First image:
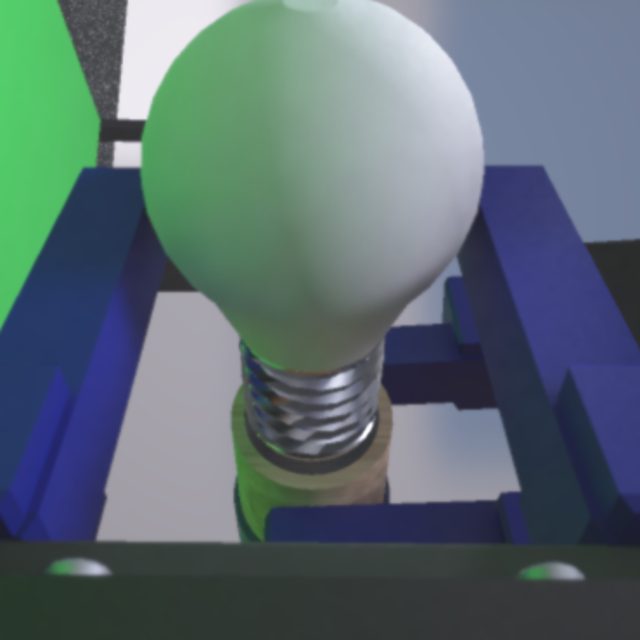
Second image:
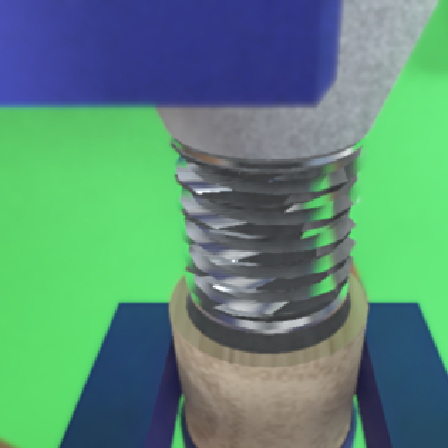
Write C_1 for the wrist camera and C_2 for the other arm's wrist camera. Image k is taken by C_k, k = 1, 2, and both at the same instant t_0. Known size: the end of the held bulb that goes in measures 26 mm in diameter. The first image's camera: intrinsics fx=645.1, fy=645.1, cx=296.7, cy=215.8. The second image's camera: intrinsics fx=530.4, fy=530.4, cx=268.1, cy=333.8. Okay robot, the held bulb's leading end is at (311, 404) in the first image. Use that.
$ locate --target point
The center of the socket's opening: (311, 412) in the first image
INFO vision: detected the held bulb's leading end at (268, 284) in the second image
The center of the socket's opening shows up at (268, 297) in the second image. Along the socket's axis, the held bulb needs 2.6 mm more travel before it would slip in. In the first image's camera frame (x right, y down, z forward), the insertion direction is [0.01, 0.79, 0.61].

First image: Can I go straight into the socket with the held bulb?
Yes. It's lined up and straight, so slide it straight in.
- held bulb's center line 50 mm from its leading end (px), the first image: (311, 195)
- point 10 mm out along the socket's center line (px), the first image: (311, 380)
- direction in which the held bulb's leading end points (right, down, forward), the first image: [0.01, 0.79, 0.61]
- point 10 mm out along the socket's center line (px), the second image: (268, 244)
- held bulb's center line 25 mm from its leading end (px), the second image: (268, 125)
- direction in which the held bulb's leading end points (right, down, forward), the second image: [0.00, 0.75, 0.66]
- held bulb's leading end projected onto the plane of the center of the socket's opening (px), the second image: (268, 297)
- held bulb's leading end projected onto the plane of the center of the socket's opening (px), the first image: (311, 412)
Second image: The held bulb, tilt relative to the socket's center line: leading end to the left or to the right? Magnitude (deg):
0 degrees
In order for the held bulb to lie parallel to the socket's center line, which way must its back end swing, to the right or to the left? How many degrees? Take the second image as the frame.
0 degrees
